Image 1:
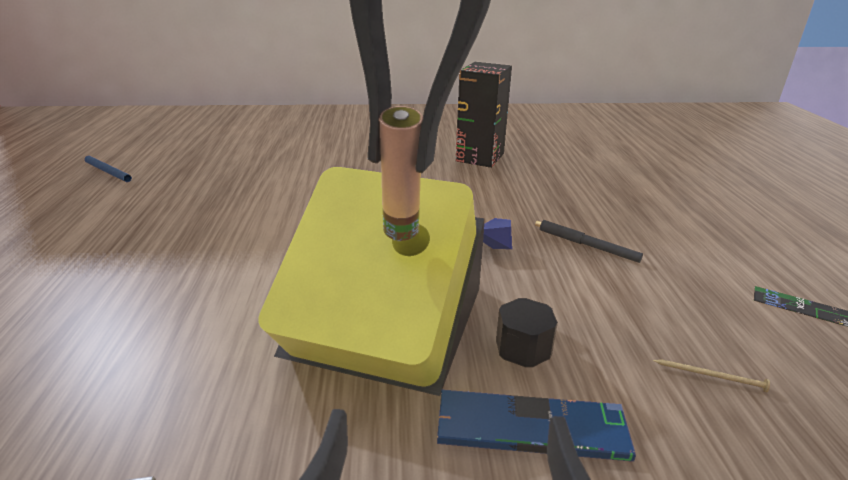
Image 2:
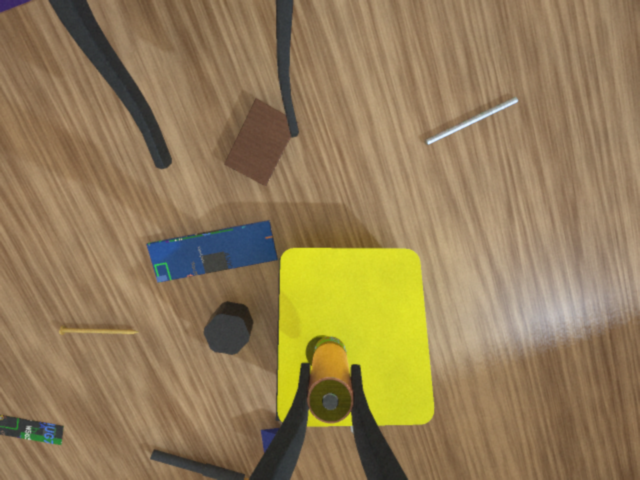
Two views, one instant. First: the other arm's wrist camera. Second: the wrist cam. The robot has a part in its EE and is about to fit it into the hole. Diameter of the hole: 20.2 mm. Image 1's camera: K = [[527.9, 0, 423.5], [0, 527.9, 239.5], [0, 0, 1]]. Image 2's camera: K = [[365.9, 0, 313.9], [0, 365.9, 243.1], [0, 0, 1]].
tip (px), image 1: (400, 228)
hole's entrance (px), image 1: (410, 239)
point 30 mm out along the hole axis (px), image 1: (400, 207)
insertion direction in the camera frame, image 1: [0.14, 0.51, 0.85]
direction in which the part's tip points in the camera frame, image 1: [-0.03, 0.71, 0.70]
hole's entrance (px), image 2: (322, 352)
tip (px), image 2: (330, 352)
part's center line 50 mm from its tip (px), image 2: (330, 385)
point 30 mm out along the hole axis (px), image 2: (326, 352)
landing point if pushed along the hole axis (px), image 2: (328, 352)
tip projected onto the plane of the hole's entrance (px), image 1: (404, 238)
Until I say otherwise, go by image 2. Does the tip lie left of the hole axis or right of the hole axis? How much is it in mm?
right, 3.7 mm
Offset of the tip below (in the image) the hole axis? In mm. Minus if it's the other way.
0.0
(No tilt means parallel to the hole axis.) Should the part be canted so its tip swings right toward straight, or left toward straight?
Left
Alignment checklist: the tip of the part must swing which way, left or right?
left
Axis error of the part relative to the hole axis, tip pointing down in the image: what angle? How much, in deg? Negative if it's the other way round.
-17
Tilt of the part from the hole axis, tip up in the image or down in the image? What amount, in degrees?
up, 17°
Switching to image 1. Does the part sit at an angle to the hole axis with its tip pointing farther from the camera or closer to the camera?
closer
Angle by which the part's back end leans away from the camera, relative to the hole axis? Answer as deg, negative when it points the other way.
12
